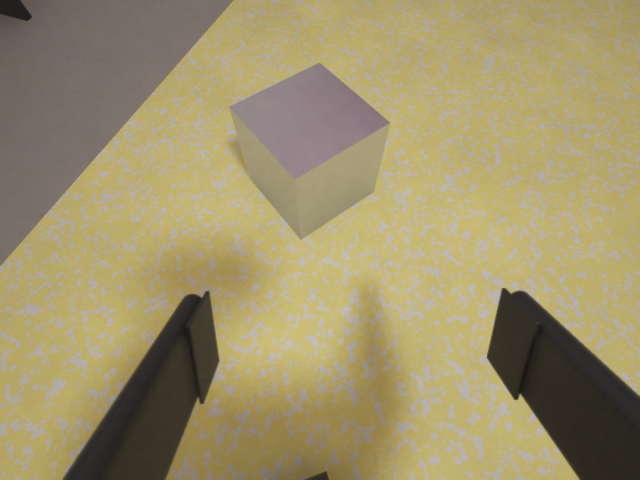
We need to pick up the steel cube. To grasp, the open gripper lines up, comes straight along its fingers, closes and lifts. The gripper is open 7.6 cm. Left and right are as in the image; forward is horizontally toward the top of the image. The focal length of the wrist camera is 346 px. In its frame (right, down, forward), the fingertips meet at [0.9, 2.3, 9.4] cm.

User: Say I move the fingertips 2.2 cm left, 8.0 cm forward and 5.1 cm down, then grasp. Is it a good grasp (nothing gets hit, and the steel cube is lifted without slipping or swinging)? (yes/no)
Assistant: no

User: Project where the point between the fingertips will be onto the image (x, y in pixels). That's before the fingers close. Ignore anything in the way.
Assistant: [294, 192]

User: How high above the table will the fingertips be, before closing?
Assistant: 4.6 cm

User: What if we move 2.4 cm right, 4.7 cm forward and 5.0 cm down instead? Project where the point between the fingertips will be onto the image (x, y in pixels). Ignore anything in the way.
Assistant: [392, 250]

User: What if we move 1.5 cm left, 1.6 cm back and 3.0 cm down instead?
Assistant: [302, 397]

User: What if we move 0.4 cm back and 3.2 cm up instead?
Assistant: [371, 301]

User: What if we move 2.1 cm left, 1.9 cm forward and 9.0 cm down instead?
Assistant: [298, 332]

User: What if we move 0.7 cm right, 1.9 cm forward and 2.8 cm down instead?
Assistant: [364, 294]

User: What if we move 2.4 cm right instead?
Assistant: [443, 325]

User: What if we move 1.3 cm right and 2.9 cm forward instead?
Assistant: [393, 231]
